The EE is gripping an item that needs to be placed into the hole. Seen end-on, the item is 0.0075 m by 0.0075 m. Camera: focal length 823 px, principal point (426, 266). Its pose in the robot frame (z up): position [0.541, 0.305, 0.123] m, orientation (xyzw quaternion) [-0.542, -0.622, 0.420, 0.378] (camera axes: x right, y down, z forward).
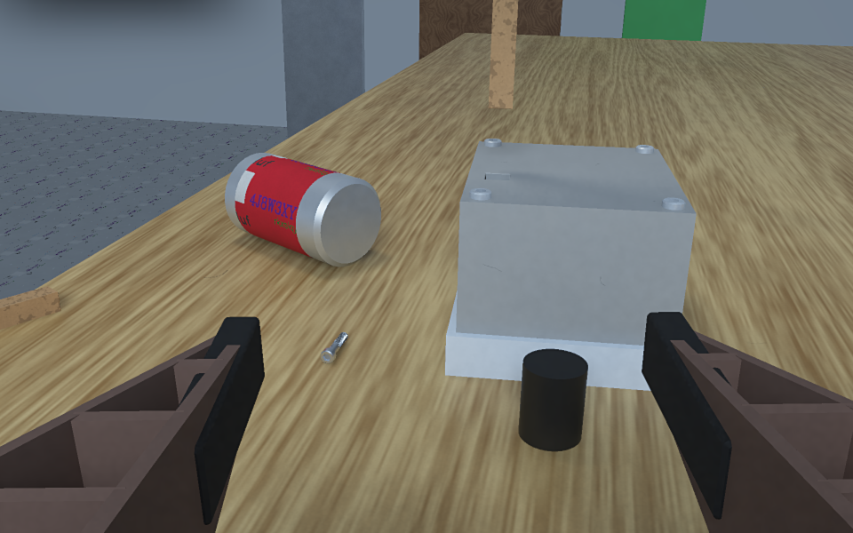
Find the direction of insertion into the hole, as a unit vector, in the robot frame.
[0.00, 0.00, -1.00]
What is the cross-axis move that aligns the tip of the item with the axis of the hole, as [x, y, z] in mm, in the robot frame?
[5.8, 0.2, 0.0]
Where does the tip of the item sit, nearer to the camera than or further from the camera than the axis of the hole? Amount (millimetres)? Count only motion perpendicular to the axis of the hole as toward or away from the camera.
further, 5.8 mm
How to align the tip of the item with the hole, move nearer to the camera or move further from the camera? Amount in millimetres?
nearer, 5.8 mm
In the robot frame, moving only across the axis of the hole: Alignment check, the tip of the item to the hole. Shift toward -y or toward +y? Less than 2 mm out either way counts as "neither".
neither
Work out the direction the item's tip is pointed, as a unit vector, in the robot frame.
[0.00, 0.00, -1.00]
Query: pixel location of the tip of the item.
(500, 106)
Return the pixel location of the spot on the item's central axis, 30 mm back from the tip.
(505, 7)
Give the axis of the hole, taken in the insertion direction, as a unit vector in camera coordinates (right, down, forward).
[-0.02, 0.93, 0.36]
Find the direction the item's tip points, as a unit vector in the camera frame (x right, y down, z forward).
[-0.02, 0.93, 0.36]
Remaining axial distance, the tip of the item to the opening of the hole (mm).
21.3 mm
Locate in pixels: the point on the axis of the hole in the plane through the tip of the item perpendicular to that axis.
(500, 110)
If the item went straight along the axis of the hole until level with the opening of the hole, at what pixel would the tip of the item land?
(497, 171)
